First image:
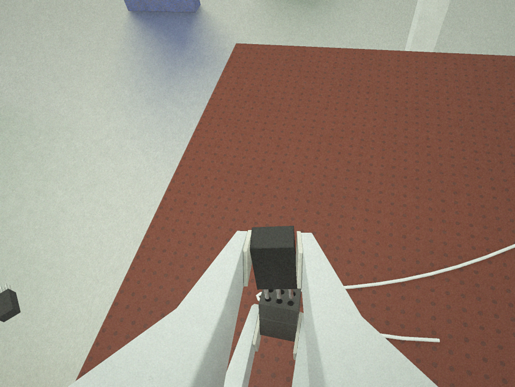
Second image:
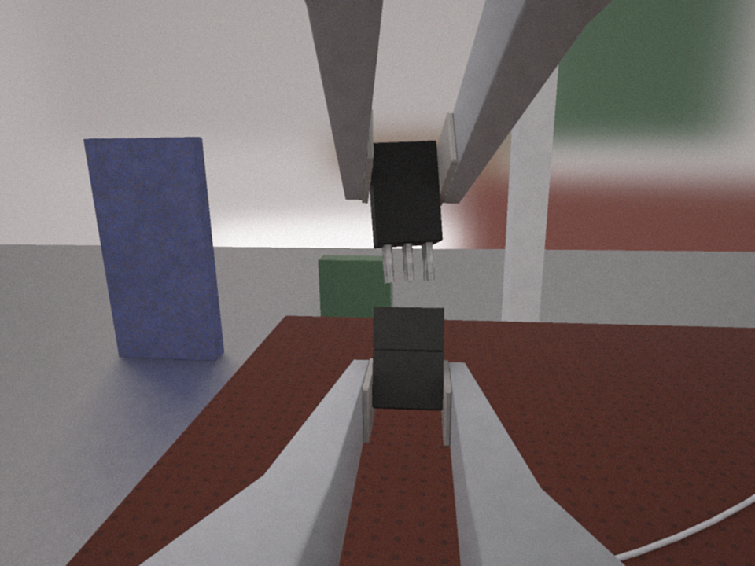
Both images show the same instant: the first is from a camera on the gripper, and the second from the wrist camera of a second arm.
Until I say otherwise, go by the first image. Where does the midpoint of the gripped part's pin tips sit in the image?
[279, 291]
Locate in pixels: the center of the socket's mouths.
[280, 296]
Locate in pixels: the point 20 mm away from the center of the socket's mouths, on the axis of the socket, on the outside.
[280, 265]
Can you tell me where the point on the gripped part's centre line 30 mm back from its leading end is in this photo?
[273, 243]
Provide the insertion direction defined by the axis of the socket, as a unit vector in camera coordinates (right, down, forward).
[0.03, 0.80, 0.60]
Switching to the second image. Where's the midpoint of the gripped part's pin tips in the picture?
[409, 281]
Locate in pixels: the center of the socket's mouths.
[409, 307]
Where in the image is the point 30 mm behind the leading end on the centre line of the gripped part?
[401, 163]
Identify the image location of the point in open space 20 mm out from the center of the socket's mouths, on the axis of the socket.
[410, 230]
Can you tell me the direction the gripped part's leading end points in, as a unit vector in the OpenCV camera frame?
[0.06, 1.00, -0.02]
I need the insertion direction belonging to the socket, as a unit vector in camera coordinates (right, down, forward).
[-0.02, 1.00, -0.06]
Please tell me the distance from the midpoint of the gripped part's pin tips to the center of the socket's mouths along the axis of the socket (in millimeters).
7 mm
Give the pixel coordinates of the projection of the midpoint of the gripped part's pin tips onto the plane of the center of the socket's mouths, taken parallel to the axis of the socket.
[408, 307]
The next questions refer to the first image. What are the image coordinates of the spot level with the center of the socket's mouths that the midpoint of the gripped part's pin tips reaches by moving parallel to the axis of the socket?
[279, 301]
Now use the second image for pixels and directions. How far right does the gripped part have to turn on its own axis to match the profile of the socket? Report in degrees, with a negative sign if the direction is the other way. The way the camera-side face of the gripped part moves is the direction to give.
-10
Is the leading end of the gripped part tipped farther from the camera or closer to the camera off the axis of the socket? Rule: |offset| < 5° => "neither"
neither
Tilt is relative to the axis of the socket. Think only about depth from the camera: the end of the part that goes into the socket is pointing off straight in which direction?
Away from the camera
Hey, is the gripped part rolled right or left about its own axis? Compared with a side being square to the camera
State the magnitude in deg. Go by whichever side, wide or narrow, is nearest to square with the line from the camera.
Right, 8°
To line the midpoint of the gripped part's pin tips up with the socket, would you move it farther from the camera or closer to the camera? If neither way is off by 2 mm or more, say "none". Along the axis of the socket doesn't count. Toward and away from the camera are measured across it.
Farther
